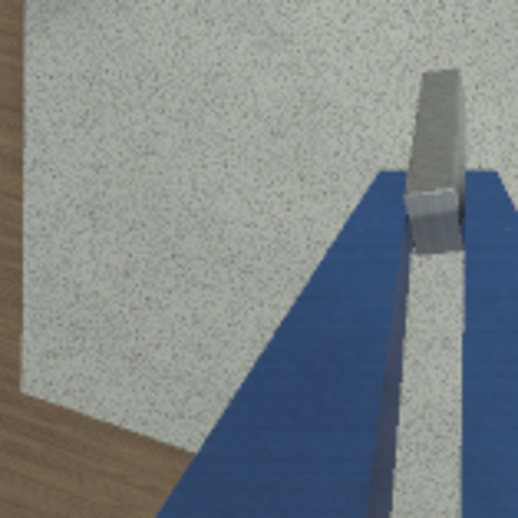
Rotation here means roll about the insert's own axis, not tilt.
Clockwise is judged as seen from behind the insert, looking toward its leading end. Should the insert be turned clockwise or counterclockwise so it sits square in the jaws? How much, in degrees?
7.9° clockwise
